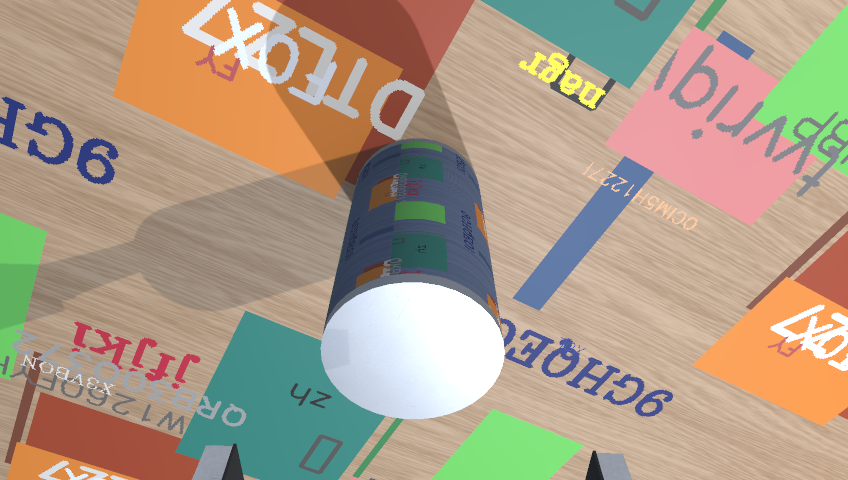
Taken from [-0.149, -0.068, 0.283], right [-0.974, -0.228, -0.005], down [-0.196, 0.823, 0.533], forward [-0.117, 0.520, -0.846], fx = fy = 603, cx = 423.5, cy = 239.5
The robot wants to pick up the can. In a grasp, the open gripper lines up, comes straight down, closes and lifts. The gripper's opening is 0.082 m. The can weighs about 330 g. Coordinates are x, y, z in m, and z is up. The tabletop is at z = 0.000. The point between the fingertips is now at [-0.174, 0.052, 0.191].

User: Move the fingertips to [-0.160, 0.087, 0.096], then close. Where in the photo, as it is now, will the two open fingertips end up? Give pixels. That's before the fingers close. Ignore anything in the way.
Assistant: [260, 312] and [467, 316]

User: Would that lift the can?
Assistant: No

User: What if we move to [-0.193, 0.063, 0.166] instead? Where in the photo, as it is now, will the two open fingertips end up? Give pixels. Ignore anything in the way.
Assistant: [328, 425] and [615, 430]
